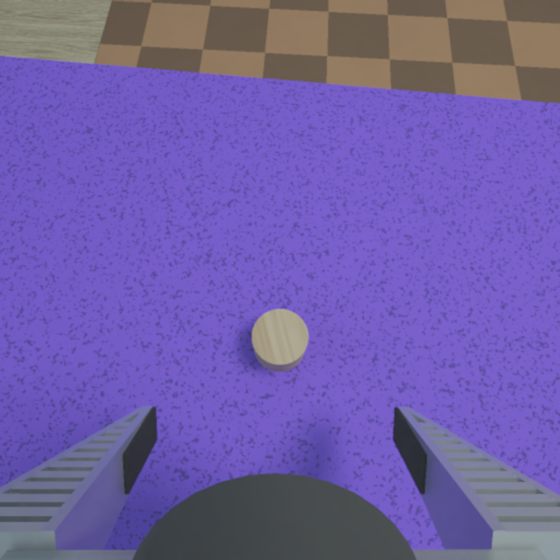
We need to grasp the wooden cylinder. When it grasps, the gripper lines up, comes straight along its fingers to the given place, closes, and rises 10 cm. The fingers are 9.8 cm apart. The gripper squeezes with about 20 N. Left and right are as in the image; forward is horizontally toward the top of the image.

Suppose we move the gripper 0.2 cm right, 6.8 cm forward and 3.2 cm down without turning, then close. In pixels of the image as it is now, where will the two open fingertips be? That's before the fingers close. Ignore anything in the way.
[188, 292] and [369, 293]

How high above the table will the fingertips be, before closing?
2.9 cm

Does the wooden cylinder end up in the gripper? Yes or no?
No

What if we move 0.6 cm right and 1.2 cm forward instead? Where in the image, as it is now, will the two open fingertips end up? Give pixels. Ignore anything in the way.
[173, 392] and [403, 392]
